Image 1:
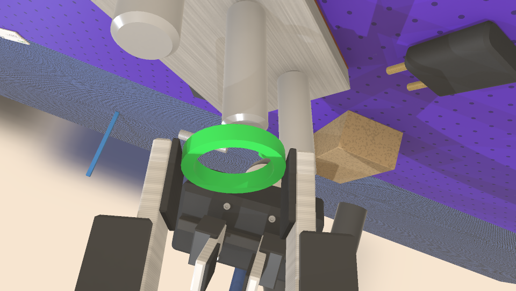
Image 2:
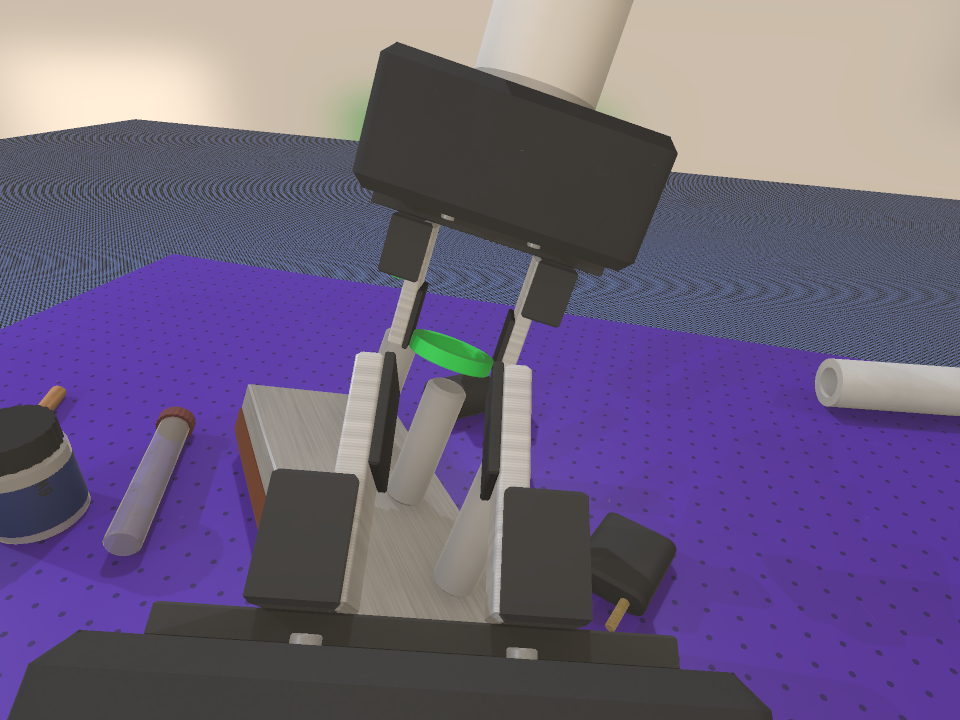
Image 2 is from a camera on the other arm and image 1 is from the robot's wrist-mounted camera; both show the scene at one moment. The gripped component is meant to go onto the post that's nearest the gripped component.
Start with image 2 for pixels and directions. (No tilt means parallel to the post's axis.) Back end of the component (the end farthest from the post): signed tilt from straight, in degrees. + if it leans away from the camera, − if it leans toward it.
7.4°

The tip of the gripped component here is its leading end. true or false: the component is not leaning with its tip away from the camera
true

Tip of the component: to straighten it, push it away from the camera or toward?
Away

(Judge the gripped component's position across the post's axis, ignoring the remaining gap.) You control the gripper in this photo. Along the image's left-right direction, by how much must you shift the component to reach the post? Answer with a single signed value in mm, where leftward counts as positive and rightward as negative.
-3.9 mm

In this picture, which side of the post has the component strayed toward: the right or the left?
It has strayed toward the left.
